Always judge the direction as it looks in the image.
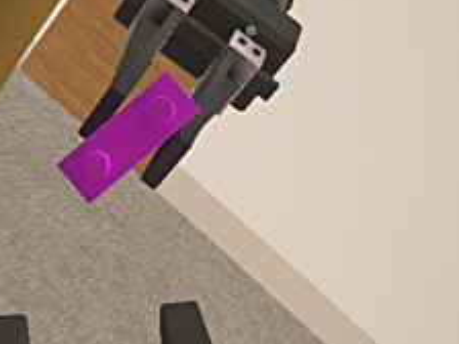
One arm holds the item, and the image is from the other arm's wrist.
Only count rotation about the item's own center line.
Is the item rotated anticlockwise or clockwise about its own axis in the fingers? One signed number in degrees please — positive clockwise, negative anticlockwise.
13
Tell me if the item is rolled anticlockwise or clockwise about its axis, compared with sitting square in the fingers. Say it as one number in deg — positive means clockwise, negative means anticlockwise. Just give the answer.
13
